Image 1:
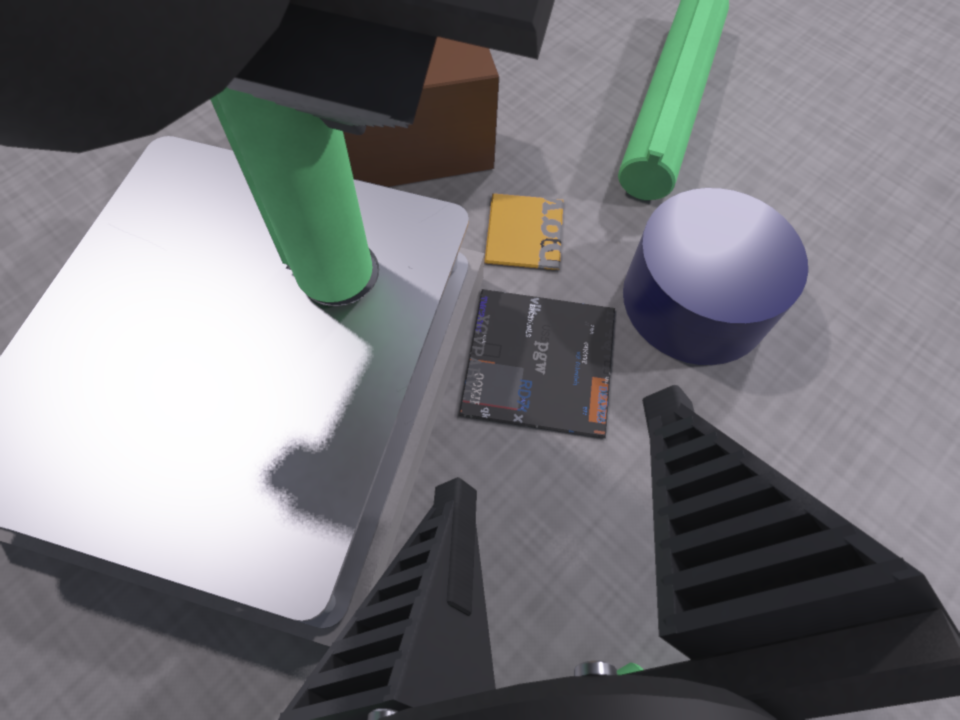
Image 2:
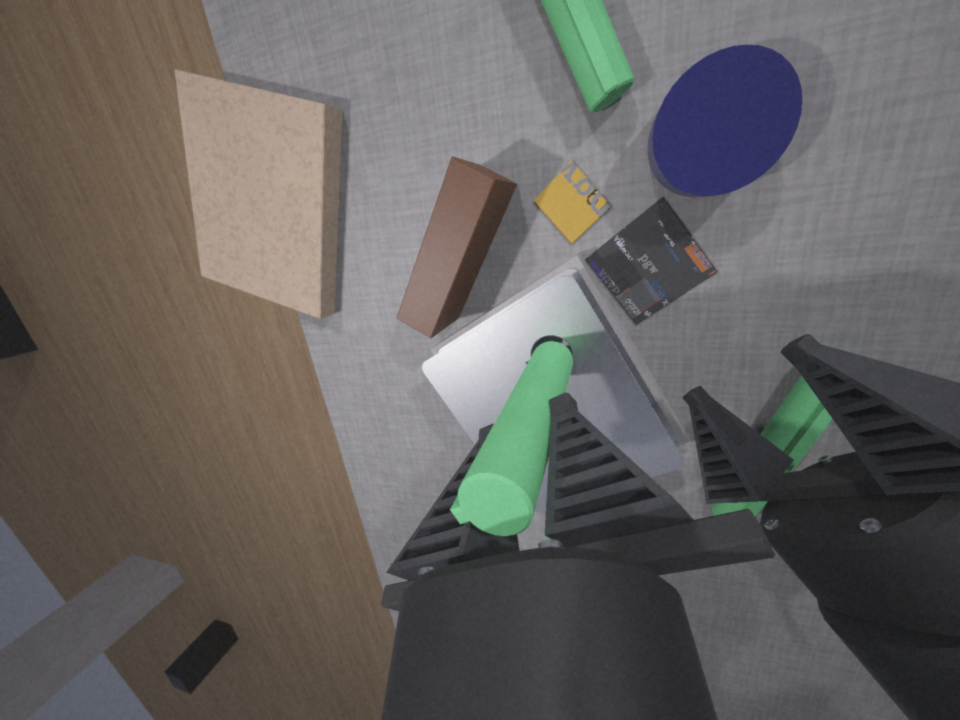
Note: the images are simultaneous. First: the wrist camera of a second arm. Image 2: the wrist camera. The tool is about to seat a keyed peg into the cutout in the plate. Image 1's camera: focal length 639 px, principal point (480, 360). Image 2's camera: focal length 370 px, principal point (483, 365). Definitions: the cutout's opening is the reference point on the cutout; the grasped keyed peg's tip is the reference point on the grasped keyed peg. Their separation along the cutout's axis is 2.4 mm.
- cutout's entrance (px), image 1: (338, 271)
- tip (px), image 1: (334, 271)
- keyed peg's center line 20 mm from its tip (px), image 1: (317, 220)
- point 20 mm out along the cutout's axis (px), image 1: (323, 221)
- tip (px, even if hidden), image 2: (552, 360)
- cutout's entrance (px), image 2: (551, 355)
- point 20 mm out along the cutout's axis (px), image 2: (544, 371)
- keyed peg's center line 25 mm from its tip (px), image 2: (543, 381)
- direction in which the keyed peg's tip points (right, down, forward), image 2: [0.31, -0.38, 0.87]
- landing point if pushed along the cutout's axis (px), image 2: (553, 358)
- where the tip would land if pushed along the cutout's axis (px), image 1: (335, 276)
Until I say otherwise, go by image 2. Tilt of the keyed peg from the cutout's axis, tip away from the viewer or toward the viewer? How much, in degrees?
0°
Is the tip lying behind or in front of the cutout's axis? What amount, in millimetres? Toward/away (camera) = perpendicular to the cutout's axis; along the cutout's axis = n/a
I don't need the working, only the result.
1.1 mm behind
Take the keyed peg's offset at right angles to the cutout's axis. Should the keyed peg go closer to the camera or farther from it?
Closer
